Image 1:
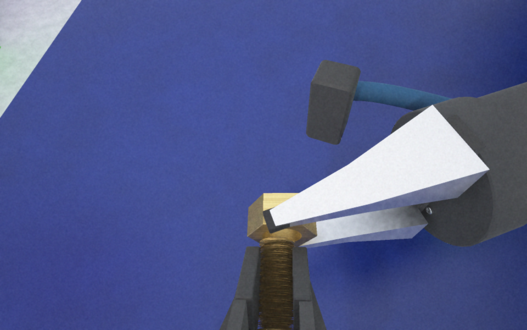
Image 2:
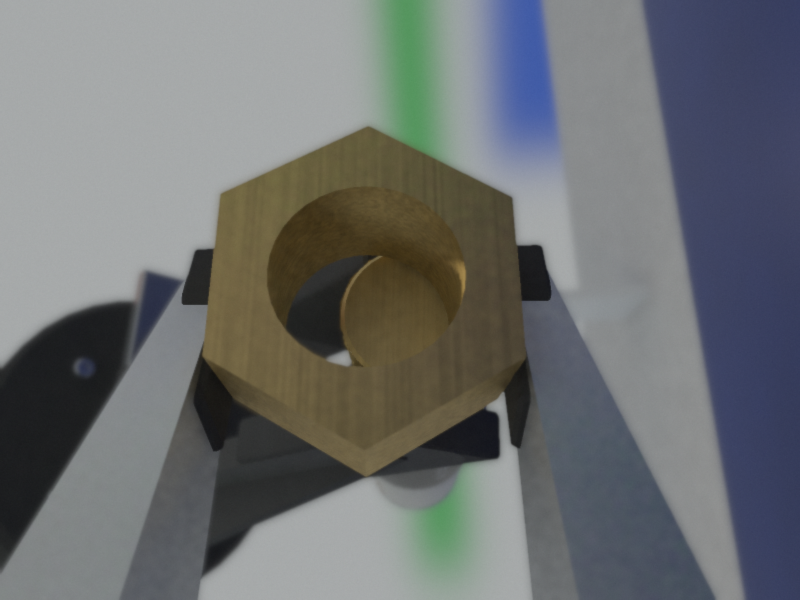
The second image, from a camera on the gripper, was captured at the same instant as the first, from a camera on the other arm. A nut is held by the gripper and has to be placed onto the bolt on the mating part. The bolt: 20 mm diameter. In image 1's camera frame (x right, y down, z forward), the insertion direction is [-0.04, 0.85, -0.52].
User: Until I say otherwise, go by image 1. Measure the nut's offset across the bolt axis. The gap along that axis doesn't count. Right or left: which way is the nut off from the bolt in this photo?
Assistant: It's off to the right.
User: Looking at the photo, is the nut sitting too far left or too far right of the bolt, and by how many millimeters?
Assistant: Too far right, 2.5 mm
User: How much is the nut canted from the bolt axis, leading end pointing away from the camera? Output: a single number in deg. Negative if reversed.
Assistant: -3.3
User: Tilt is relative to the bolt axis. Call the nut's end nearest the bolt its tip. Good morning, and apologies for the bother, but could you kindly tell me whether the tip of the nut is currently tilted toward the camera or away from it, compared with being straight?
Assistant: Toward
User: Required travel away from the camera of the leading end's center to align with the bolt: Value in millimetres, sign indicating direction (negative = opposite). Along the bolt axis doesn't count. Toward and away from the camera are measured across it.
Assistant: 5.9
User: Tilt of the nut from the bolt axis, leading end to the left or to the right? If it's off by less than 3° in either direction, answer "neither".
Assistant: neither
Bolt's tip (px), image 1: (277, 242)
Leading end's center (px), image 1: (281, 236)
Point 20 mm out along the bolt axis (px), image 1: (277, 207)
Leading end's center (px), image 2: (367, 328)
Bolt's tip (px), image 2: (414, 312)
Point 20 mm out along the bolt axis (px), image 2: (413, 245)
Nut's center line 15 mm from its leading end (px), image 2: (366, 279)
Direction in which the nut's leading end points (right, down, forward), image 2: [-0.04, 0.39, 0.92]
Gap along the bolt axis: 1.2 mm
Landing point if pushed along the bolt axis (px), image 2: (368, 331)
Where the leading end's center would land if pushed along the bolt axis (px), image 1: (281, 238)
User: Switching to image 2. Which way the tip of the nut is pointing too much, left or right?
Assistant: It points too much to the left.
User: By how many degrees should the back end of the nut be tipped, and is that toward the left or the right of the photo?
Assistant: 3.4°, toward the left.
